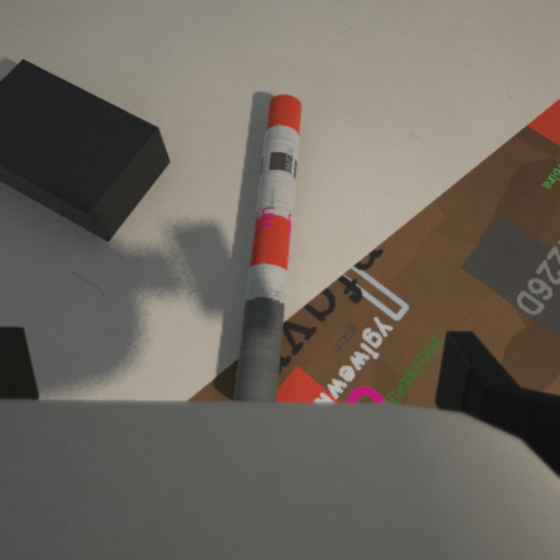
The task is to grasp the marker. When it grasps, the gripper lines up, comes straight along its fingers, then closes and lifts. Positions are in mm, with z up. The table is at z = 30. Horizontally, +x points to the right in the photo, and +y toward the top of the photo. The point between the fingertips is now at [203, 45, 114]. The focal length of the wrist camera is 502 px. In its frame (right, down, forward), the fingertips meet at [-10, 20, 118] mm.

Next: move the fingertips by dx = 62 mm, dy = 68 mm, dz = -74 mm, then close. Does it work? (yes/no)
no
